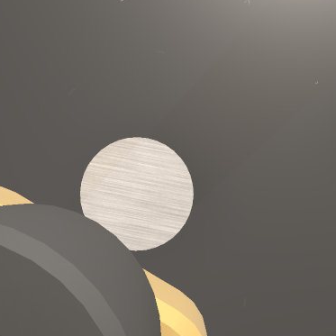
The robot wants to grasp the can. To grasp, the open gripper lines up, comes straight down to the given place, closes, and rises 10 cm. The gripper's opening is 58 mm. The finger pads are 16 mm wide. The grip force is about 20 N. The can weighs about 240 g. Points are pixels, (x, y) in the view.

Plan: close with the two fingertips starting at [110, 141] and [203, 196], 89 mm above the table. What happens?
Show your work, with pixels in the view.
Way in: clear.
The fingers overlap it by 45 mm from their tips.
Width at the pads: 50 mm
Once gripped, the pads press on it about 15° from head-on.
Weight: about 240 g
Center of mass: [145, 191], 15 mm horizontally from the middle of where it's gripped
The pads can hold that.
Answer: It's held firmly, and lifts cleanly.
